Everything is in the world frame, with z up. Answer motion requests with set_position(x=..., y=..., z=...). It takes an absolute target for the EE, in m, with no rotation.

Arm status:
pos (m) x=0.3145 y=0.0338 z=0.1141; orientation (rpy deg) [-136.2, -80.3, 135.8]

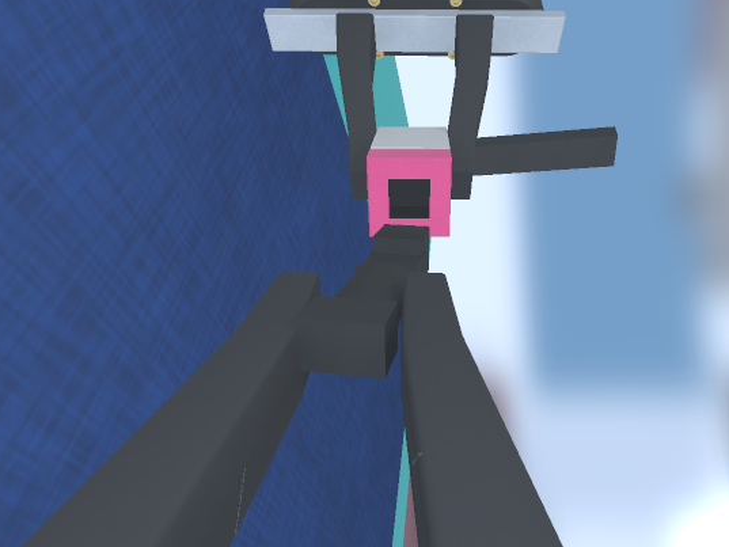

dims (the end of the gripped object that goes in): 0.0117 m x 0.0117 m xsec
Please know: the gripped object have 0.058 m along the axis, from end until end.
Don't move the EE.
set_position(x=0.3145, y=0.0338, z=0.1141)
